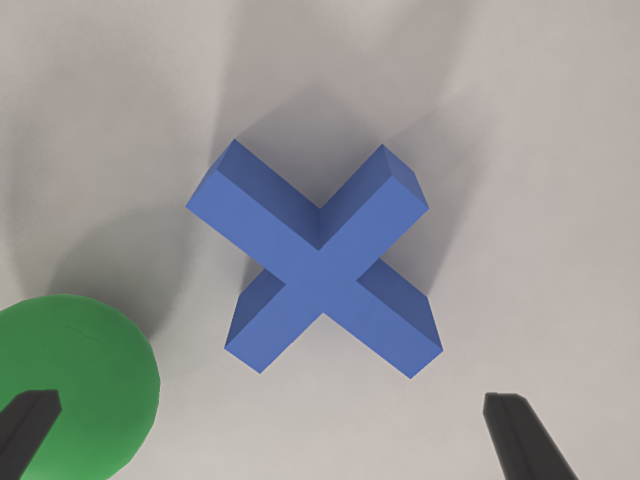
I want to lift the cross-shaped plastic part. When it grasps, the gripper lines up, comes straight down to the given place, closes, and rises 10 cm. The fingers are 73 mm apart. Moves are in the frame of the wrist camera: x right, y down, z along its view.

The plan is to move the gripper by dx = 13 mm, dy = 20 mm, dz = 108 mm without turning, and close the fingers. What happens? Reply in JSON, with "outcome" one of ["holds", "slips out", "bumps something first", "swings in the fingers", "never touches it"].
{"outcome": "never touches it"}
